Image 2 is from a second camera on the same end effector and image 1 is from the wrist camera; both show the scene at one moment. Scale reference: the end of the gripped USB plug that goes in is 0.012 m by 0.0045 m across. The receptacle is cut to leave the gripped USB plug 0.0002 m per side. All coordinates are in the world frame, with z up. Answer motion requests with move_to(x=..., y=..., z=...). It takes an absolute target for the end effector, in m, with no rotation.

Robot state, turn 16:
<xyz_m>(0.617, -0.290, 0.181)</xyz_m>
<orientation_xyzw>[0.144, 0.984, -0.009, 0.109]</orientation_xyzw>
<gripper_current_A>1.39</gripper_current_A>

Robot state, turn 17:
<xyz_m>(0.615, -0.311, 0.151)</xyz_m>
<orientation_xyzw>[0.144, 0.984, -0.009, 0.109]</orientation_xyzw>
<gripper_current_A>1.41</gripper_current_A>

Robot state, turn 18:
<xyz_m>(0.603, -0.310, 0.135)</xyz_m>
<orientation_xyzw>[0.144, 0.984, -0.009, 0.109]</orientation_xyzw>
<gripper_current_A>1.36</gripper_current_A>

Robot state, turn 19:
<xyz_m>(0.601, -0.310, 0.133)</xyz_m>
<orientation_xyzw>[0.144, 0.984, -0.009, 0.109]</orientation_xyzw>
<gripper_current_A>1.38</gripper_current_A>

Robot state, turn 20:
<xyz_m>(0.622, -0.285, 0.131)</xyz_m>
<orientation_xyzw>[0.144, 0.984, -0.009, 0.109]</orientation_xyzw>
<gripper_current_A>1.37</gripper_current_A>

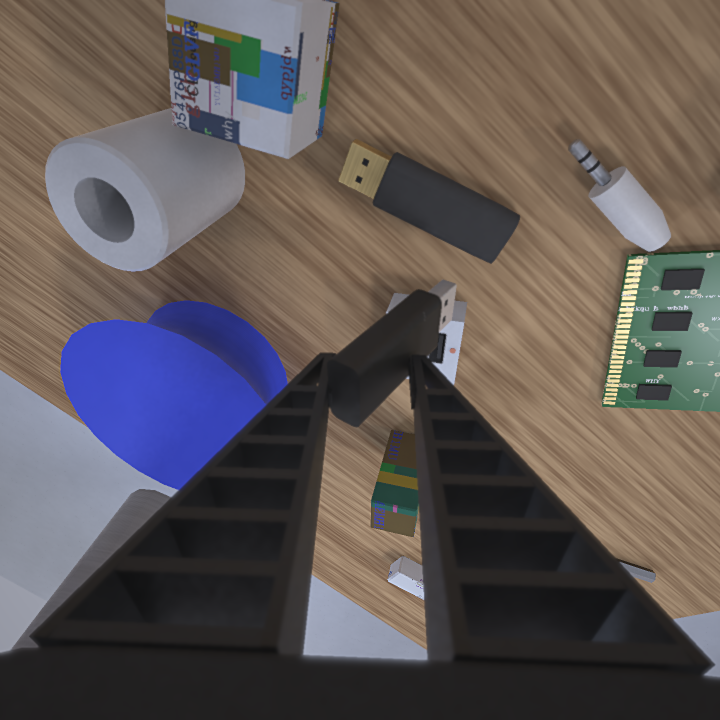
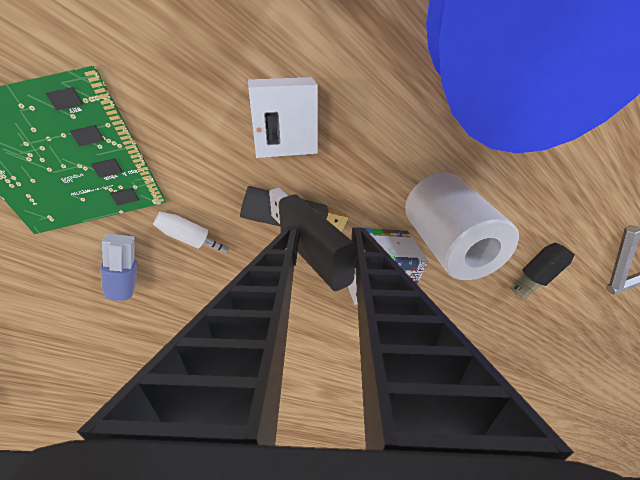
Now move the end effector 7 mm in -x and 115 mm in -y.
move_to(x=0.615, y=-0.400, z=0.131)
